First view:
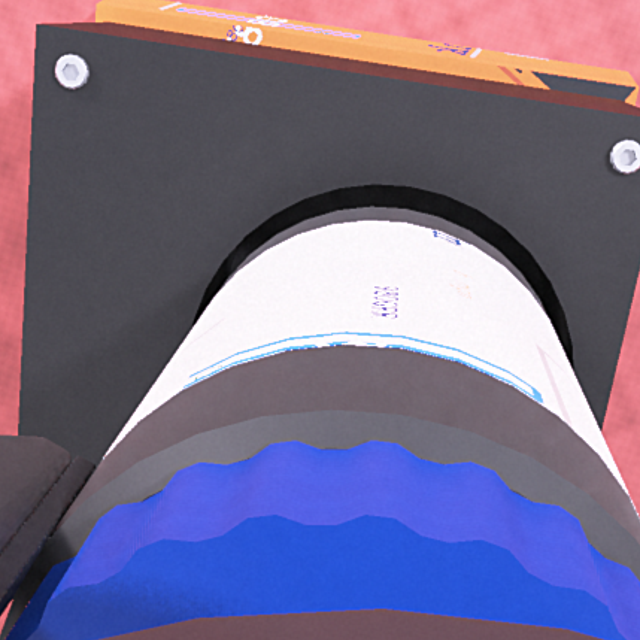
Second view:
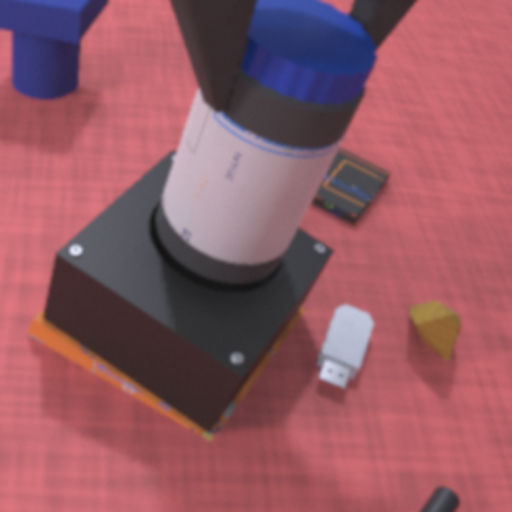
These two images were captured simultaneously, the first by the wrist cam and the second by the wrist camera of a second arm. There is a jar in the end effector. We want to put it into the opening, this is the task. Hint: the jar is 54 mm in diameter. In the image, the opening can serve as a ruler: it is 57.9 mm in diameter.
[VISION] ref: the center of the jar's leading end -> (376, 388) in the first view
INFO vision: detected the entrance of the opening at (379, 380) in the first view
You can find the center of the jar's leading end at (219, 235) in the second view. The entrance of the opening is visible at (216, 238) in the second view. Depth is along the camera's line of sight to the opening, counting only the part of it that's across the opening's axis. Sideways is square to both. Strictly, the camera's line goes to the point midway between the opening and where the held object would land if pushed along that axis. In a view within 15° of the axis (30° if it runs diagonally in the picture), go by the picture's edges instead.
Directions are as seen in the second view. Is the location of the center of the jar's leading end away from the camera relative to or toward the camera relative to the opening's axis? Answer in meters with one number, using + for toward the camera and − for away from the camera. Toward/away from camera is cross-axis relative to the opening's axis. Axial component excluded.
0.0004

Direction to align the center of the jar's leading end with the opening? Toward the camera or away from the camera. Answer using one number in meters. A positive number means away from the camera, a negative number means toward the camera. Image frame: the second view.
0.0004

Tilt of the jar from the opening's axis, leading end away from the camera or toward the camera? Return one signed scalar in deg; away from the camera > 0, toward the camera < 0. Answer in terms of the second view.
0
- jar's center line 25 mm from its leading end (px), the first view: (371, 448)
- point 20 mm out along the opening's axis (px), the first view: (375, 425)
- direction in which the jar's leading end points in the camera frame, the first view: [0.05, -0.35, 0.94]
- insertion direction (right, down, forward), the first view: [0.05, -0.35, 0.94]
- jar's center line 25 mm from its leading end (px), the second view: (237, 192)
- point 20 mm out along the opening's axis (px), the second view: (231, 204)
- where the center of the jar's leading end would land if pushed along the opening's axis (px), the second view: (217, 239)
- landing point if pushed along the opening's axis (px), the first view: (376, 383)
